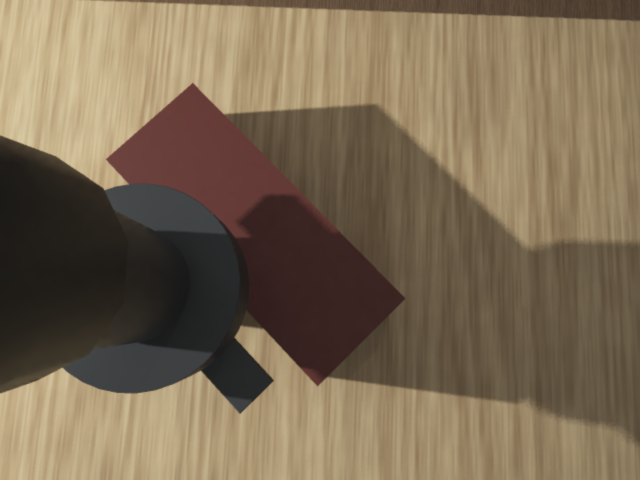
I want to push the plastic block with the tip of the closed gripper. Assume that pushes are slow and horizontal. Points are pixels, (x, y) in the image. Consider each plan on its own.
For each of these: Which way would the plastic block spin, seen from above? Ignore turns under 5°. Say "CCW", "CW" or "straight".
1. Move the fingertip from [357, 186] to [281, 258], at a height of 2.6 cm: CW
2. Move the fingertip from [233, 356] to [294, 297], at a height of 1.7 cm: CCW
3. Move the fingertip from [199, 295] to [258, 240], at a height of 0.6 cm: straight
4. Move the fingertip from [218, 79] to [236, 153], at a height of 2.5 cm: CCW
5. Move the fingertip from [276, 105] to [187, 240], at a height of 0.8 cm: CCW
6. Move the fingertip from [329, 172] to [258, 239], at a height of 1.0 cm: straight
